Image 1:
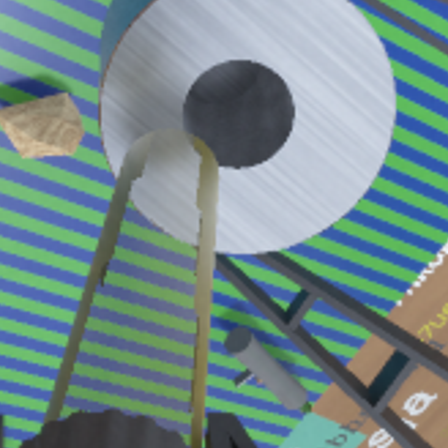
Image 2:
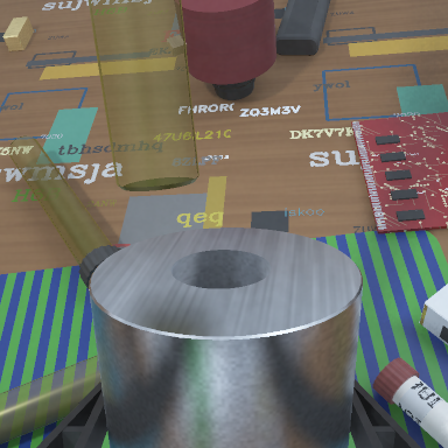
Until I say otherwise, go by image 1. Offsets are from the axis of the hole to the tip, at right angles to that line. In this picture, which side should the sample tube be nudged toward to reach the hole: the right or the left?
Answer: It should be nudged toward the right.
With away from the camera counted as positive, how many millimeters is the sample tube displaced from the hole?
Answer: 2.8 mm
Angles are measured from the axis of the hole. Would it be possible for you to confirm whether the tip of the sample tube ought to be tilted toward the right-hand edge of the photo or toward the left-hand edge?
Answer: It ought to be tilted toward the left-hand edge.
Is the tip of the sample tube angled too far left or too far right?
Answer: Too far right
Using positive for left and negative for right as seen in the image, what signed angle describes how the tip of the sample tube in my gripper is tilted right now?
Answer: -6°
